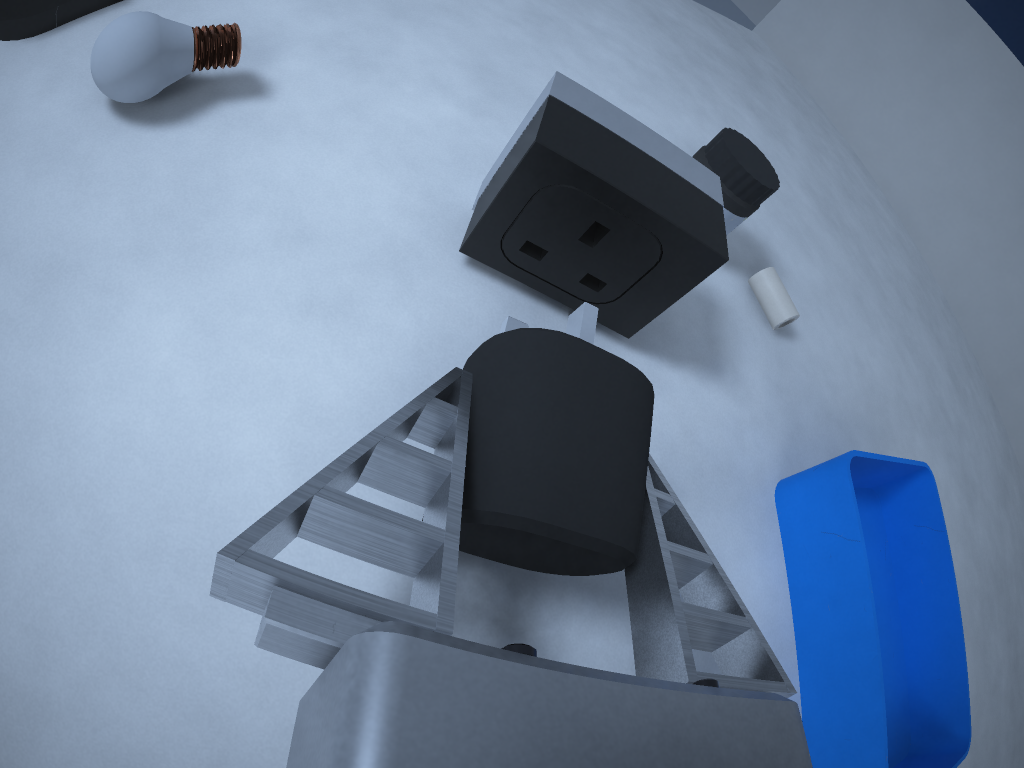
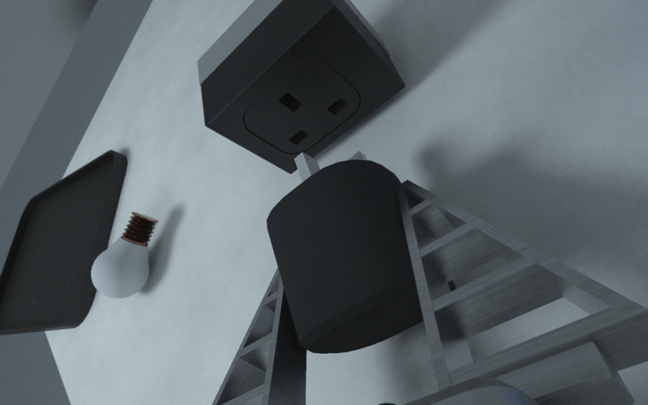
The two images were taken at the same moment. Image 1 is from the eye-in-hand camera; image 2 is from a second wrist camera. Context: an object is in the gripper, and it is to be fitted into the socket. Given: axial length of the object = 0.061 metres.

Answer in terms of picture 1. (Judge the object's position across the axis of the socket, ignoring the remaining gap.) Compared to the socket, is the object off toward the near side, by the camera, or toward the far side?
Toward the near side, 1.1 mm.

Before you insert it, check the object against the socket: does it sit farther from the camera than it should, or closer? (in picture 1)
Closer

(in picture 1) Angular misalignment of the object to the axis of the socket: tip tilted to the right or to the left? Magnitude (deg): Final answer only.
right, 0.3°

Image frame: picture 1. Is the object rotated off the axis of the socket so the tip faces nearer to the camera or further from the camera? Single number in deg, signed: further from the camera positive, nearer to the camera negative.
-4.5

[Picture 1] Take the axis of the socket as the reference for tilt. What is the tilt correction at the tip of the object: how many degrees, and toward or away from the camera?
4.5° away from the camera

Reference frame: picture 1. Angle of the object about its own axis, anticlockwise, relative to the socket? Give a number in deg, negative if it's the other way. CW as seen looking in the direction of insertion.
0.4

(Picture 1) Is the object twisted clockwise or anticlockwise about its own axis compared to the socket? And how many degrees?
anticlockwise, 0.4°
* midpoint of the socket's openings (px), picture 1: (580, 249)
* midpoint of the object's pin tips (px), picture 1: (568, 323)
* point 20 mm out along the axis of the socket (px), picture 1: (572, 297)
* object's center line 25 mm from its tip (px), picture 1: (553, 407)
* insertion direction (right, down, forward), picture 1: [0.19, -0.82, 0.54]
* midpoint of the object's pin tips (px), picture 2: (318, 165)
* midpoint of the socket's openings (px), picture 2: (303, 111)
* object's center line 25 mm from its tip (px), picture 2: (340, 221)
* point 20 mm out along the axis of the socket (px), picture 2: (314, 146)
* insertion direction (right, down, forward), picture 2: [-0.24, -0.79, 0.57]
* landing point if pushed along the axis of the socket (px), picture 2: (300, 111)
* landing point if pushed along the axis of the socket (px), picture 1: (581, 247)

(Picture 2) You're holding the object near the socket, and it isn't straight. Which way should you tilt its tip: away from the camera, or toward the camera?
away

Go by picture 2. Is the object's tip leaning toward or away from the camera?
It's leaning toward the camera.
